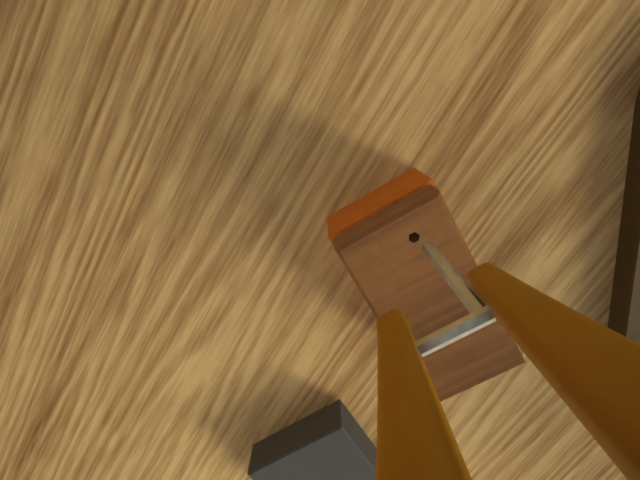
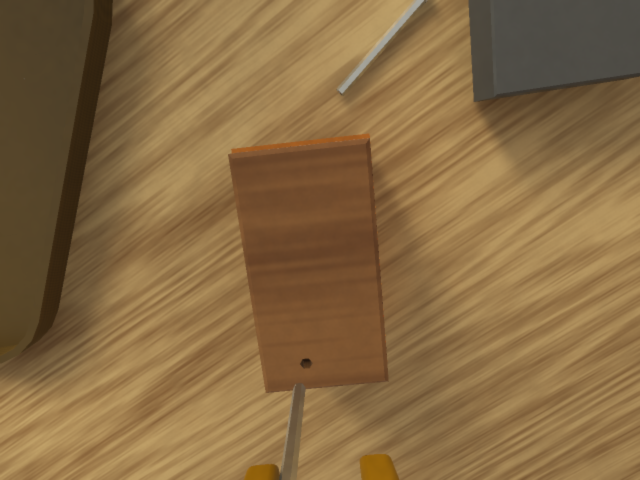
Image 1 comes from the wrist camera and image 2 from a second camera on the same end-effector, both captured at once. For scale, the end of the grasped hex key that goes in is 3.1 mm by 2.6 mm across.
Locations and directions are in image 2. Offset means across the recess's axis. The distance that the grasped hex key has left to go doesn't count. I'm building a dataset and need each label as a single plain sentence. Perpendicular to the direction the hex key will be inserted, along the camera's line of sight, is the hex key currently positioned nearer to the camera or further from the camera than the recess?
It is positioned further from the camera.
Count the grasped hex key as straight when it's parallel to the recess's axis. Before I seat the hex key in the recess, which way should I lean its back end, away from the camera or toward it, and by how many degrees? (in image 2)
Away from the camera, by 2 degrees.
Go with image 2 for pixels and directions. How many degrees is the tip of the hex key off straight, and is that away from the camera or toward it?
2°, away from the camera
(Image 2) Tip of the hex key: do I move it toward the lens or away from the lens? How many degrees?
Toward the lens, 2°
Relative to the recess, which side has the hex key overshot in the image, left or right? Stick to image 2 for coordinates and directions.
Left
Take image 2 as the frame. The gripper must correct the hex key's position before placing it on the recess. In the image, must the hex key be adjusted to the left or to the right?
To the right
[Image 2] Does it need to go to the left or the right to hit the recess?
right
